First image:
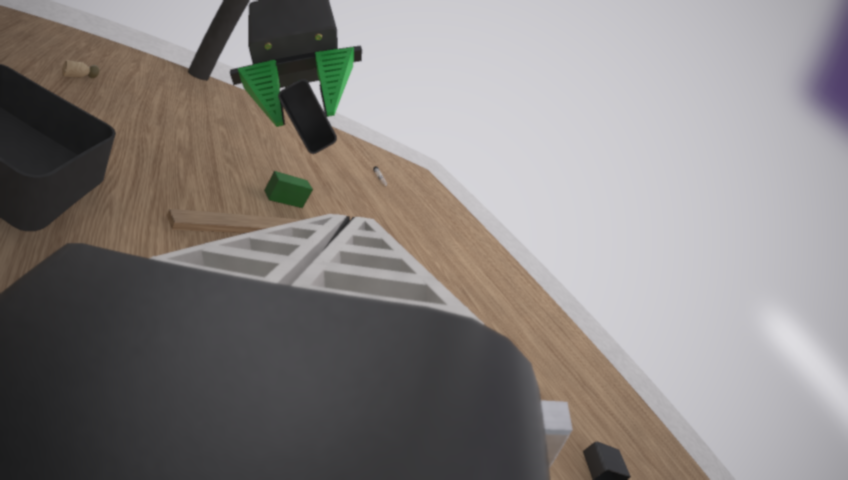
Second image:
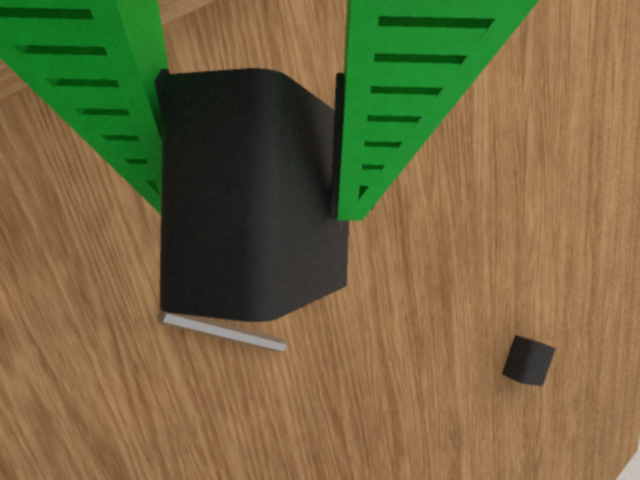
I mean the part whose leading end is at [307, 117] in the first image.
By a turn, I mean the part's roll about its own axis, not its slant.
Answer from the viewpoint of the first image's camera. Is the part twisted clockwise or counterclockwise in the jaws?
counterclockwise

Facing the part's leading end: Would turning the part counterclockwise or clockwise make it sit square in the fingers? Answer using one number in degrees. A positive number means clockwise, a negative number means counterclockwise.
19

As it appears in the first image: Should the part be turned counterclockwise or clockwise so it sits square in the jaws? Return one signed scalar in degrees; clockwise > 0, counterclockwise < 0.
19
